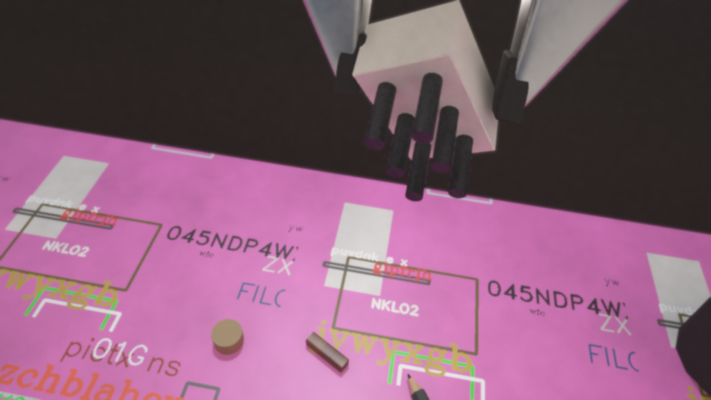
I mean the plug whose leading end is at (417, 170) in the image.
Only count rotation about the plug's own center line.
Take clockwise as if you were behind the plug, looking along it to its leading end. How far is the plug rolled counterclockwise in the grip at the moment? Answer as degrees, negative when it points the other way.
-28
